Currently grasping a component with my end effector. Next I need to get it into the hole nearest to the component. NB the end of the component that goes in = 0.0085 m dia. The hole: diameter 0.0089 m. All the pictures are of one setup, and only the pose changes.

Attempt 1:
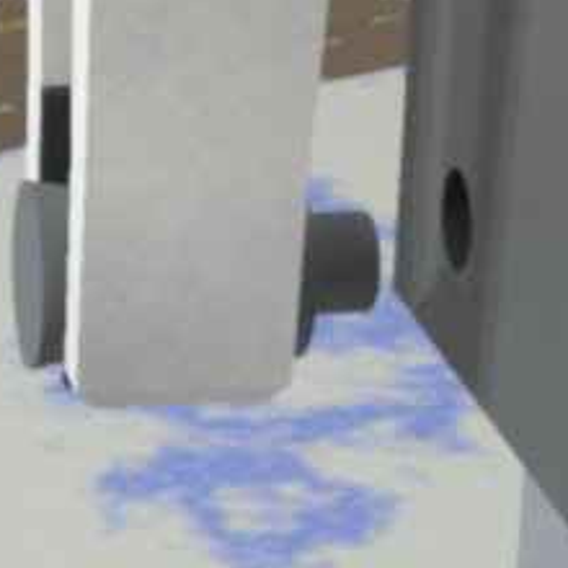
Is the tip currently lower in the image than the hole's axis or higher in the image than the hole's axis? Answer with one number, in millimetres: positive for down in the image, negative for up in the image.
3.2
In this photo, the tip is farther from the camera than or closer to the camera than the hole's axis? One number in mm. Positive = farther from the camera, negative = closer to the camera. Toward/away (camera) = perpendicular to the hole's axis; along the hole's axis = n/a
-0.8
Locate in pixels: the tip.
(367, 261)
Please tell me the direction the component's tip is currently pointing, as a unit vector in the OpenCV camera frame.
[0.96, -0.02, 0.27]
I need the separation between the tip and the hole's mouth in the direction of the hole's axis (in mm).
8.1 mm

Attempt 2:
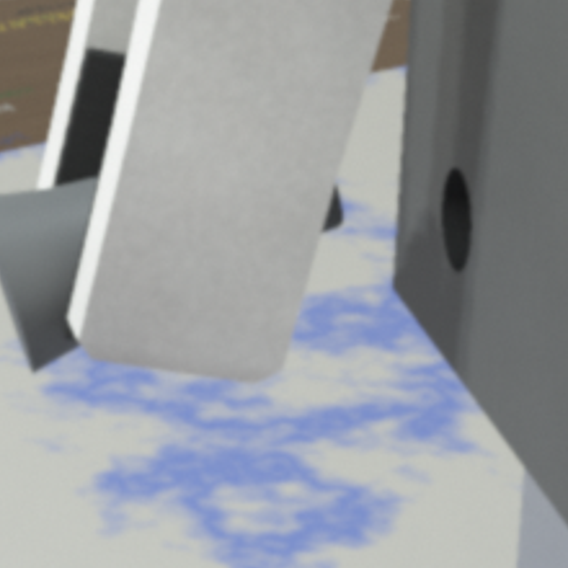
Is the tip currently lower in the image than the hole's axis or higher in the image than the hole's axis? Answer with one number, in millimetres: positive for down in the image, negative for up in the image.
-3.8
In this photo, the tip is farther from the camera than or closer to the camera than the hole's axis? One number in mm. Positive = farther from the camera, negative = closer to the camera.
4.2
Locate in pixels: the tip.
(327, 178)
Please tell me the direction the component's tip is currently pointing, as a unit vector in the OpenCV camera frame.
[0.94, -0.30, 0.18]
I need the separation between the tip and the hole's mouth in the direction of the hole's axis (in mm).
10.1 mm

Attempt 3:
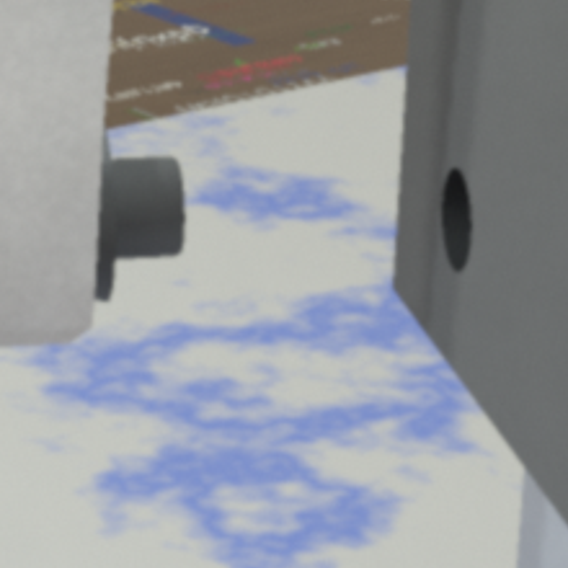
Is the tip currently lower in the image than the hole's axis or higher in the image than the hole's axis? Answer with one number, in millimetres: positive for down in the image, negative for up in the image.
-1.9
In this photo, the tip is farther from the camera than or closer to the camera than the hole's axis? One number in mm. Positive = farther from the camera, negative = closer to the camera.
5.7
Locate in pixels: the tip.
(177, 205)
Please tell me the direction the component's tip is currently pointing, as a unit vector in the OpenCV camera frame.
[0.97, -0.03, 0.22]
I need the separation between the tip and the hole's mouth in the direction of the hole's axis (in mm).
22.9 mm

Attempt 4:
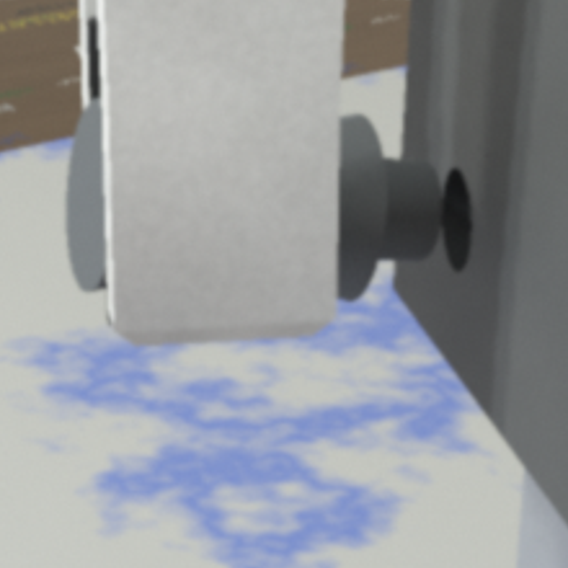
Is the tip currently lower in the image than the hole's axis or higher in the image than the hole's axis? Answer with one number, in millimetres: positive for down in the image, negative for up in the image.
-0.8
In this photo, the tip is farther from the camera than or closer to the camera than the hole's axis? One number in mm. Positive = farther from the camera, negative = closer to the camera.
-3.0
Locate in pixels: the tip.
(424, 210)
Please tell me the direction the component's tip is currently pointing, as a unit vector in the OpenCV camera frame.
[0.93, 0.07, 0.35]
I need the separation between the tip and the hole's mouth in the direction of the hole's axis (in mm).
3.7 mm

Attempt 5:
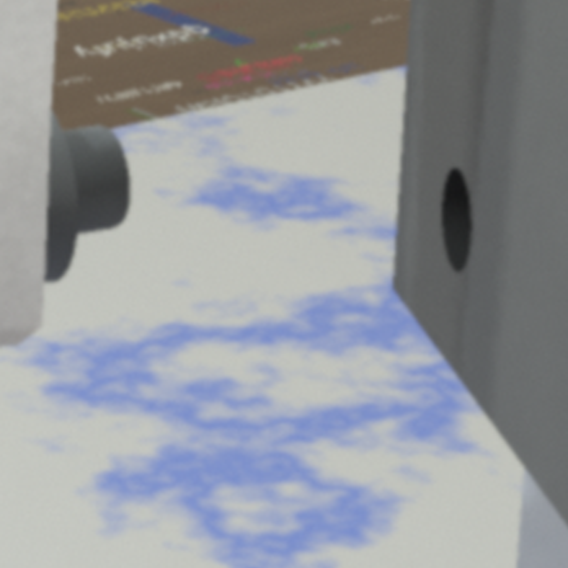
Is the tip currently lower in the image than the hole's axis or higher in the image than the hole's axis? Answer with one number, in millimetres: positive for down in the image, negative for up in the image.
-4.5
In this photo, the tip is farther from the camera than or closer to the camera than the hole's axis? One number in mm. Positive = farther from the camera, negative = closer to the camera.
-1.3
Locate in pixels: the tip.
(109, 176)
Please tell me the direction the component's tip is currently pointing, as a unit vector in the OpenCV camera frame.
[0.87, -0.11, 0.49]
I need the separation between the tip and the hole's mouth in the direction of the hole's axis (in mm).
29.9 mm

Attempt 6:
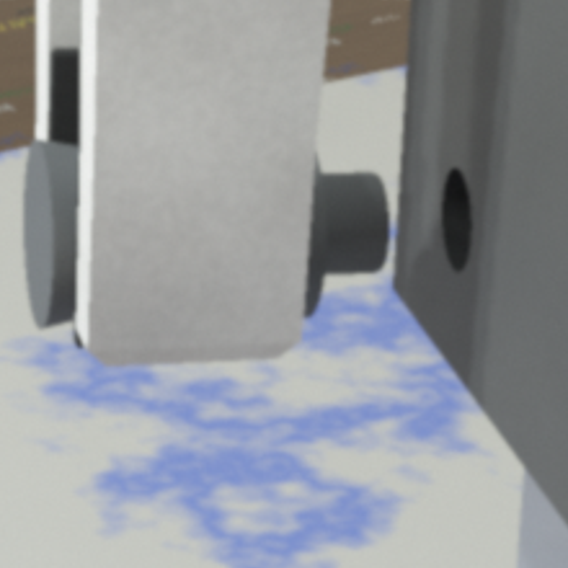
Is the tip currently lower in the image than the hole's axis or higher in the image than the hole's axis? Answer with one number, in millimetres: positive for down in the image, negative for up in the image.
0.0
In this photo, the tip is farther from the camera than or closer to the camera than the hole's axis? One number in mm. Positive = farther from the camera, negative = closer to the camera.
0.0
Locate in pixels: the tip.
(377, 222)
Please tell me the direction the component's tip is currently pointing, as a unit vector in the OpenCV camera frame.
[0.96, -0.01, 0.27]
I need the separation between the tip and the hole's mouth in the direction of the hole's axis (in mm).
7.0 mm

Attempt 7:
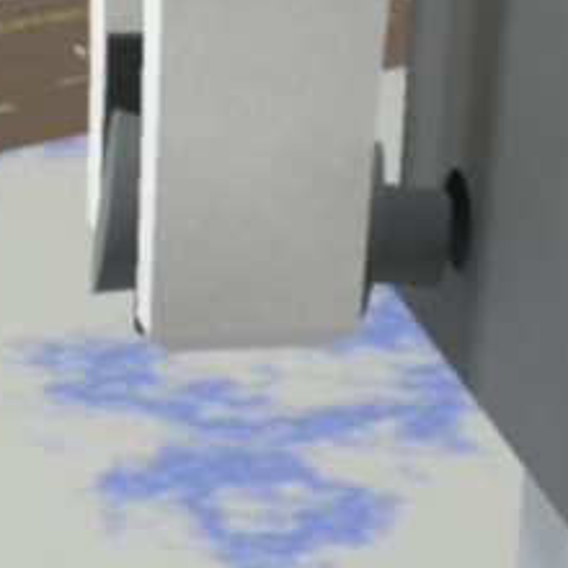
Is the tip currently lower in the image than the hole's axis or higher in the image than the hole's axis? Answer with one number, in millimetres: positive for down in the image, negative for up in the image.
1.7
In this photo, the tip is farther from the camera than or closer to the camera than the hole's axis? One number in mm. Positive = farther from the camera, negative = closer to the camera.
0.6
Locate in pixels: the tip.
(441, 240)
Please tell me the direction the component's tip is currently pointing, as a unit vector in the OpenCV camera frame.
[0.98, 0.13, 0.14]
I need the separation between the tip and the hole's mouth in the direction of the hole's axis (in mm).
1.3 mm

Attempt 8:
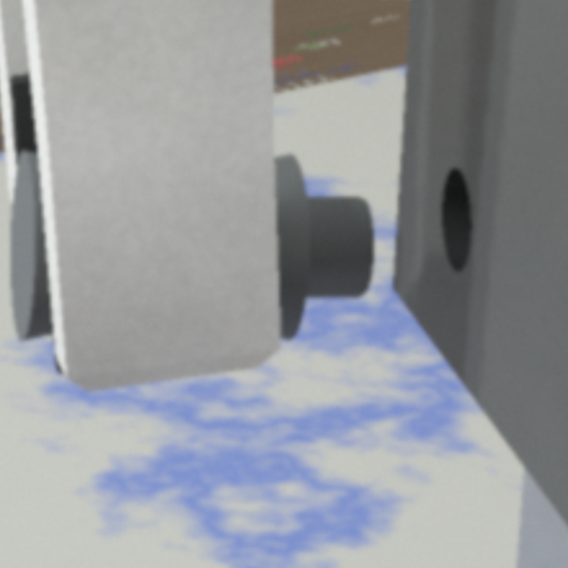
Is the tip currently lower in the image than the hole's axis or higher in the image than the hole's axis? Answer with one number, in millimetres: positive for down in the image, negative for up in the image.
2.0
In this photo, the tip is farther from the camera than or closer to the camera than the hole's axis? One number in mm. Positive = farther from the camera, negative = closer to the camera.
0.7
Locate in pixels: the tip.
(362, 247)
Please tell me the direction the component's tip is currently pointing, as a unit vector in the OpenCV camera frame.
[0.97, 0.02, 0.25]
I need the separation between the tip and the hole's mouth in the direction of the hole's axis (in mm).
8.1 mm
